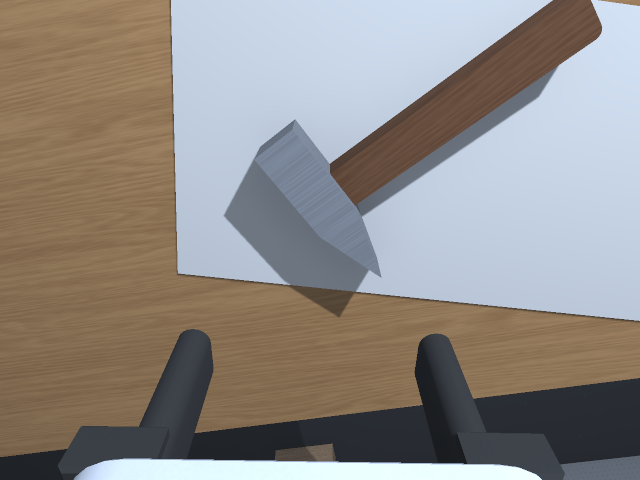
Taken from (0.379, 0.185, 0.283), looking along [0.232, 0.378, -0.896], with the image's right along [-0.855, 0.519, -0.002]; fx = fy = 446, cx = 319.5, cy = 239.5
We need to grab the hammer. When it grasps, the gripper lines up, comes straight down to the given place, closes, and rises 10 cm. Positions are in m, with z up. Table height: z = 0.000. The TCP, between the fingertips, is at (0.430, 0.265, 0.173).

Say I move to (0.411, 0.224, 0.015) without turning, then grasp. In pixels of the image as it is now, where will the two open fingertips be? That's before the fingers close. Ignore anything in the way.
(255, 111) and (364, 114)

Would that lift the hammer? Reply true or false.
false
